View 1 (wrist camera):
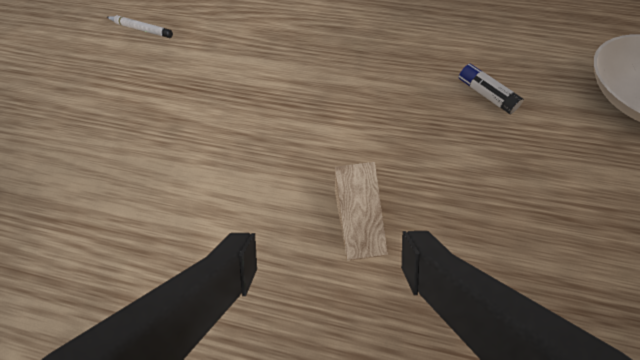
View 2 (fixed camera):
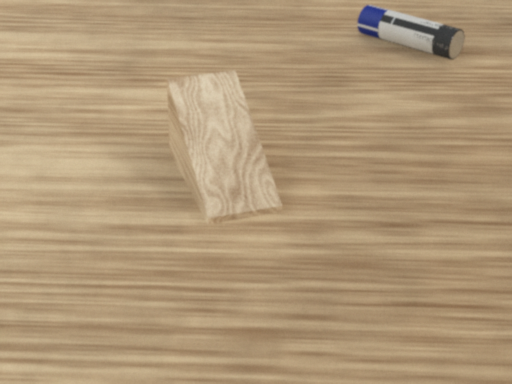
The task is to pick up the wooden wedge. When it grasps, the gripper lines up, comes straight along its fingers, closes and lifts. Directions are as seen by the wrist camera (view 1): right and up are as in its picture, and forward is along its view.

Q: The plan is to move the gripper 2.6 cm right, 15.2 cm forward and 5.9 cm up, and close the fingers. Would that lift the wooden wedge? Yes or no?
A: No

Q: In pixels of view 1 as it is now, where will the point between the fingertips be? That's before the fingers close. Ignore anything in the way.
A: (356, 141)

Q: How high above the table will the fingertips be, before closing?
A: 3.8 cm

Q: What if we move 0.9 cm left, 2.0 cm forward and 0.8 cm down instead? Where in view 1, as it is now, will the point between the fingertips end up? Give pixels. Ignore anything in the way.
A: (306, 259)

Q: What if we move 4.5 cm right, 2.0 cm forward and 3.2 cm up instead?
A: (428, 168)
